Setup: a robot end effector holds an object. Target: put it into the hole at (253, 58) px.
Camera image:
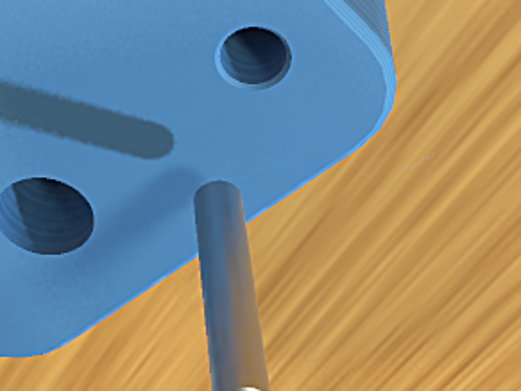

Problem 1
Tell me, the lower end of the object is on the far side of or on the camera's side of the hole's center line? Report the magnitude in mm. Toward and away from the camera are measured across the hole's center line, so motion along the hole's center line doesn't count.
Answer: far side, 12.5 mm

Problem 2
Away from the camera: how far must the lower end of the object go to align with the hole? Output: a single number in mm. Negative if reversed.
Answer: -12.5

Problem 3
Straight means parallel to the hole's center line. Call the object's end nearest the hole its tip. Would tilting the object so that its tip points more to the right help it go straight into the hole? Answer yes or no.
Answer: yes

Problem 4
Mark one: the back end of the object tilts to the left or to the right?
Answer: right

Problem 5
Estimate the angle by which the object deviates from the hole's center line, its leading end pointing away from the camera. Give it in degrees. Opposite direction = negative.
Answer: +0.1

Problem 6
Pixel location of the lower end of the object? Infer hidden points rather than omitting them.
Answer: (217, 196)

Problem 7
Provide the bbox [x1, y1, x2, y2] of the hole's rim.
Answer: [219, 29, 286, 86]

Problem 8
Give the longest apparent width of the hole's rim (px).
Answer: 67 px

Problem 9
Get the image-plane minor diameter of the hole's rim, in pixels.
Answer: 57 px

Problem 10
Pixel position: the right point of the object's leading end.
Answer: (236, 196)

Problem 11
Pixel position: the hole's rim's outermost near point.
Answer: (254, 29)

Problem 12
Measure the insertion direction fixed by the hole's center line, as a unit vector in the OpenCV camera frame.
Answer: [0.09, -0.63, 0.77]

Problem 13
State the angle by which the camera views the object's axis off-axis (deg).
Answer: 39.1°

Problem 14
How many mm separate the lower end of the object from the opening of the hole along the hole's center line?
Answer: 6.5 mm

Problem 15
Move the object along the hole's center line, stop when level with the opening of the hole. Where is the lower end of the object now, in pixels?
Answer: (219, 158)
